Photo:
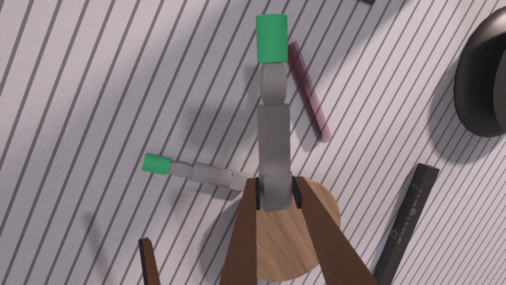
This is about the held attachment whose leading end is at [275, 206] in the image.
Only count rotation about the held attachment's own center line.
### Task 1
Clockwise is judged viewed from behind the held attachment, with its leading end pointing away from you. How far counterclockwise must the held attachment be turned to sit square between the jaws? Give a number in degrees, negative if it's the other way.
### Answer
-16.0
